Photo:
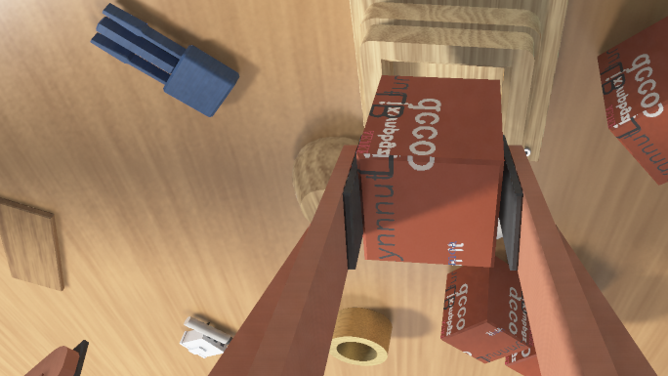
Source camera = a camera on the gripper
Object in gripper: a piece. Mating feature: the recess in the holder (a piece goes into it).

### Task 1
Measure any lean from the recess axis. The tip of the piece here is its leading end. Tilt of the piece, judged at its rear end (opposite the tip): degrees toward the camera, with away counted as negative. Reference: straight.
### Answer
11°

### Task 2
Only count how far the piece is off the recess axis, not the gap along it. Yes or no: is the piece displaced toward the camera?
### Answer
Yes

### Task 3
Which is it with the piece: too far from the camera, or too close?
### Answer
Too close to the camera, 6 mm.

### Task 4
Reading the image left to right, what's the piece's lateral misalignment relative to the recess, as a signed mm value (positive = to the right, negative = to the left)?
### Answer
-1 mm
